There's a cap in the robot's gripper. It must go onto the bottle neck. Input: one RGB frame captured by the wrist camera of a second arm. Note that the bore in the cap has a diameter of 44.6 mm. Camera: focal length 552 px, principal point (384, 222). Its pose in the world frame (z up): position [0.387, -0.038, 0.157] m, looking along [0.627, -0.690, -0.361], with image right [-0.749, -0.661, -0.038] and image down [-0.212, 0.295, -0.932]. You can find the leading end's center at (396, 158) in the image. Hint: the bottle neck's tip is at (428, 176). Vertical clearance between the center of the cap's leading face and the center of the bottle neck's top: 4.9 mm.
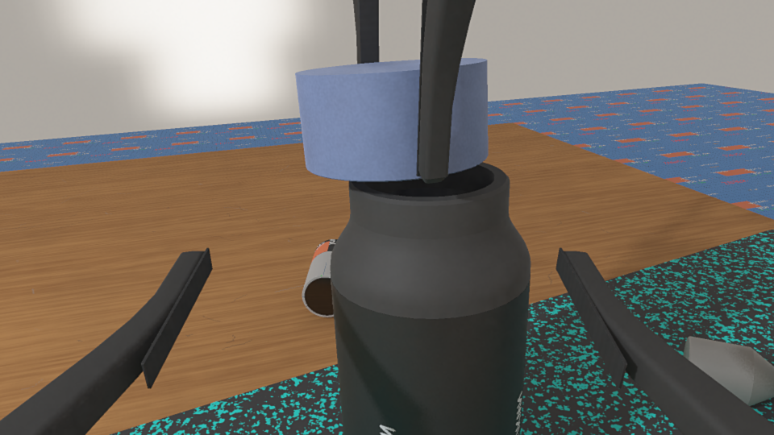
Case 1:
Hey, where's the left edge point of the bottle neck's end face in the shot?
(351, 178)

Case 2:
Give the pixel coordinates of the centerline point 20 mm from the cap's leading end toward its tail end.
(391, 84)

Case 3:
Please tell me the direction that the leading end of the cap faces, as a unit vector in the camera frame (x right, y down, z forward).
[0.07, 0.94, 0.32]

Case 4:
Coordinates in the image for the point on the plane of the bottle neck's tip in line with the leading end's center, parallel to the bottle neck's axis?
(397, 175)

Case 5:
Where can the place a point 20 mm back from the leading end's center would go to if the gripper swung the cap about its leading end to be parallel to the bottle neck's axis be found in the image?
(394, 84)

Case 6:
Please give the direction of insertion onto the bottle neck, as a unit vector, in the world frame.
[0.00, 0.00, -1.00]

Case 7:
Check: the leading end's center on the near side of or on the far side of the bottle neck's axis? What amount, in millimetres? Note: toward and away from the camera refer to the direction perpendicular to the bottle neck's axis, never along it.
Far side, 1.1 mm

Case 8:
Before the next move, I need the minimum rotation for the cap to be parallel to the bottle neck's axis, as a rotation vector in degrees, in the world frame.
[-1, -3, 0]

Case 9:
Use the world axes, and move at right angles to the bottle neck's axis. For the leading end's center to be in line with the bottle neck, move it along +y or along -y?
-y

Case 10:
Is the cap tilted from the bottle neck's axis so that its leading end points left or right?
Right

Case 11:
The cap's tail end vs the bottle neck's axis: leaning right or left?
Left

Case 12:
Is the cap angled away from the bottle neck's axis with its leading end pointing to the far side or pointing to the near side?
Near side

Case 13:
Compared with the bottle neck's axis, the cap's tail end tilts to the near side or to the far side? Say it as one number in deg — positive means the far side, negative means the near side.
+2

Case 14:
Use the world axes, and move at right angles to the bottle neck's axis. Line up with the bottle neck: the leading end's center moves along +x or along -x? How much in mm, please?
-x, 7.3 mm
